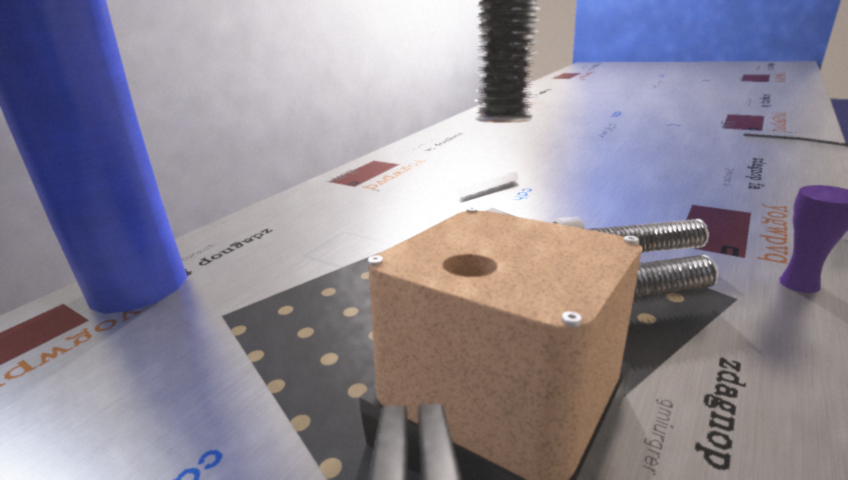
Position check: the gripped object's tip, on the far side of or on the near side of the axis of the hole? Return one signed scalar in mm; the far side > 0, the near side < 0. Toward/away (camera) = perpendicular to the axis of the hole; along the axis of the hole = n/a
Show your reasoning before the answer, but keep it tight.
Tip at [503, 120], hole at [469, 265]
Gap along the axis ≈ 51.7 mm
Pushed straight in, it lands at [496, 259]
Its miss has a component of 6.5 px to the far side
Scale that way ≈ 1.1 px/mm
Offset = 6.5 / 1.1 = 5.9 mm
Answer: 5.9

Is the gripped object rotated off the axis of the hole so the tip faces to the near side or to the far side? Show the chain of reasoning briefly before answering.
If it were straight, the gripped object would be seen about 83° from end-on
It's seen about 85° from end-on
Its back end leans 85 - 83 = 2° to the far side, so its tip points to the near side
Answer: Near side

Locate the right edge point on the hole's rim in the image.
[497, 266]

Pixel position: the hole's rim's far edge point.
[470, 254]

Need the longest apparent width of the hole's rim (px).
55 px

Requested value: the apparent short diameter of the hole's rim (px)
23 px

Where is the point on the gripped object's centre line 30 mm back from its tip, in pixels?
[507, 23]

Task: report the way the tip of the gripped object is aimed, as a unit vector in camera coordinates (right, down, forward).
[0.02, 0.94, 0.33]

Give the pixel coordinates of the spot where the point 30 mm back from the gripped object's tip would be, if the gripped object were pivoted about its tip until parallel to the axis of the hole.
[508, 22]

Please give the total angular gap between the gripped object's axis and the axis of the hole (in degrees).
3°
